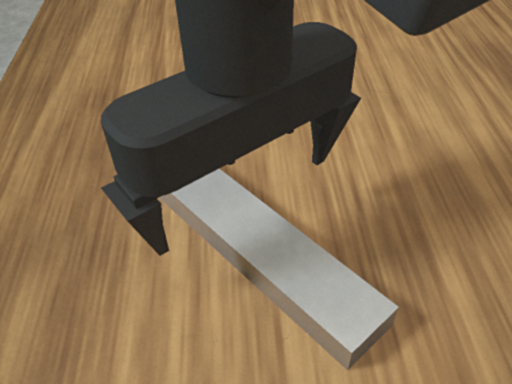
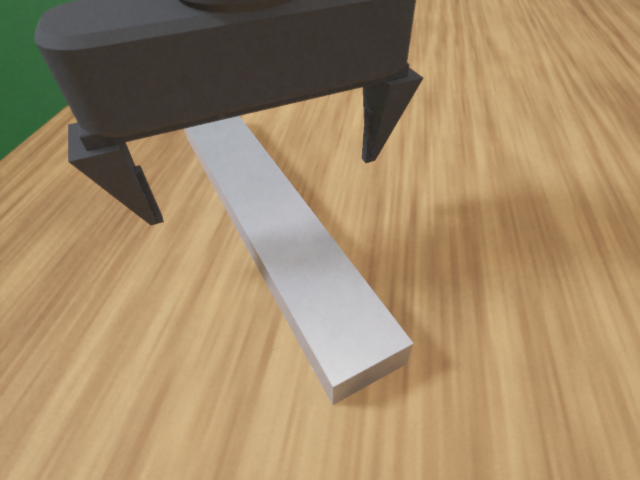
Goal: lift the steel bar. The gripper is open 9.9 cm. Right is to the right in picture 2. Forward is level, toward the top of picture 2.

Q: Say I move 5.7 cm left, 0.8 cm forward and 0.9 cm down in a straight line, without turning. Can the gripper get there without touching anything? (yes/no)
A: yes
